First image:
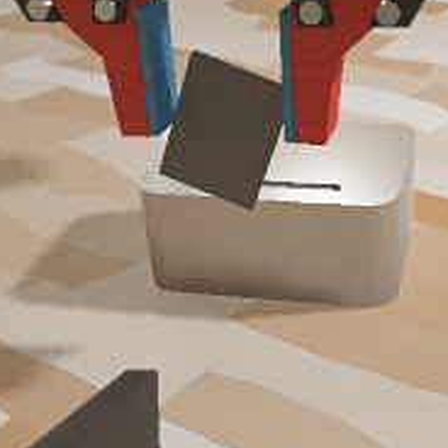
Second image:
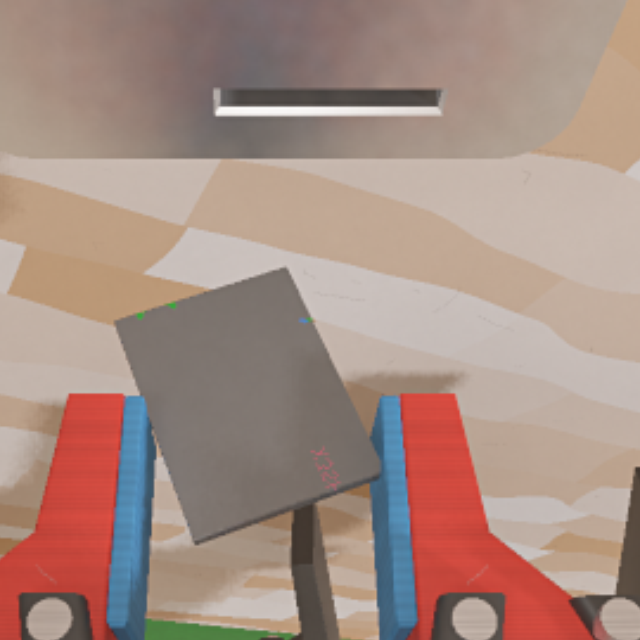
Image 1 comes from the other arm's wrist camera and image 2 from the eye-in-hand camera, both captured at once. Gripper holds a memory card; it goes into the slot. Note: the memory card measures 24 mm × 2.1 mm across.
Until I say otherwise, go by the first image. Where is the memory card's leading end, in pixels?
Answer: (206, 191)
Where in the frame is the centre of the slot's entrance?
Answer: (293, 185)
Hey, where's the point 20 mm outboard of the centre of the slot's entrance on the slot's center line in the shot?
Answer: (289, 113)
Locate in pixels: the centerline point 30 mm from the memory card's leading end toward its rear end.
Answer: (241, 78)
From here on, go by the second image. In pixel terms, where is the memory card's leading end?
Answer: (201, 296)
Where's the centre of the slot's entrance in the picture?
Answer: (329, 102)
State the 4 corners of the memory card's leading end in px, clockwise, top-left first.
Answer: (113, 319), (286, 265), (286, 274), (115, 328)
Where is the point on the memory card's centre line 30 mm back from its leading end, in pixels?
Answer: (284, 494)
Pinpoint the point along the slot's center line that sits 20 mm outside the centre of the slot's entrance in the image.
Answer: (336, 250)
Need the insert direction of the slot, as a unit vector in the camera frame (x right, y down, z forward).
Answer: [0.00, -0.92, 0.40]
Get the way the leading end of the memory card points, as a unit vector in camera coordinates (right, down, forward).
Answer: [-0.36, -0.85, 0.39]
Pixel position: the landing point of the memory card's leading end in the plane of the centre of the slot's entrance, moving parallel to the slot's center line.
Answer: (203, 238)
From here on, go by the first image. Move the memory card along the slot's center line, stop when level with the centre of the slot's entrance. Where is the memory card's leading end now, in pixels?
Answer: (210, 225)
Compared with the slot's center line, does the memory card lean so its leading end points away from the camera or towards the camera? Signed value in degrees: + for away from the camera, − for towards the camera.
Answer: 5.1
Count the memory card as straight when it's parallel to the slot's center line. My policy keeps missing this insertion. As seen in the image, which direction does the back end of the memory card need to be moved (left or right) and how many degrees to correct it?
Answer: Left, 20.3 degrees
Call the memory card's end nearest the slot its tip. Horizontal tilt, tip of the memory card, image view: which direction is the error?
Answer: Left
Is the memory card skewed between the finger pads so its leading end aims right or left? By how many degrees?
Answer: Left, 20.9 degrees
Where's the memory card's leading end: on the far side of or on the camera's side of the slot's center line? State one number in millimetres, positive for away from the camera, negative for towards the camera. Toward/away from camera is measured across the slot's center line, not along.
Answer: -18.6
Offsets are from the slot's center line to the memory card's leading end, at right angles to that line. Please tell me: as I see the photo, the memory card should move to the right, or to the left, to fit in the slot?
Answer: To the right
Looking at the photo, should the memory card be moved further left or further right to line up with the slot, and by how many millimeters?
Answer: Further right, 21.7 mm
